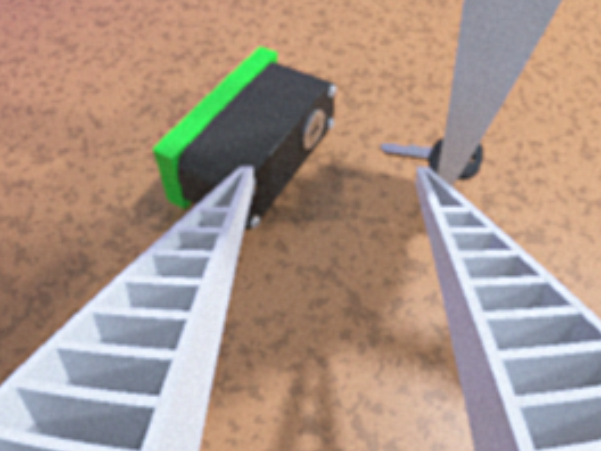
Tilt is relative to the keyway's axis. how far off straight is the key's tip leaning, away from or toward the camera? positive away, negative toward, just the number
+8°
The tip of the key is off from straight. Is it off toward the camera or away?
away
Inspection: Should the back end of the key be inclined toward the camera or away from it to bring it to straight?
The back end should be inclined 8° away from the camera.
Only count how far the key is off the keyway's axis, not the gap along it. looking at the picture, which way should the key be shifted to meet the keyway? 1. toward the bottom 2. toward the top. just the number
1
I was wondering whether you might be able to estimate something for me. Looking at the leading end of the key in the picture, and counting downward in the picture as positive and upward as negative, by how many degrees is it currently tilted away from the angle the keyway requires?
+13°
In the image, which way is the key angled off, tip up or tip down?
Tip down
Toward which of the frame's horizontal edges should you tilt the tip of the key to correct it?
Toward the top edge
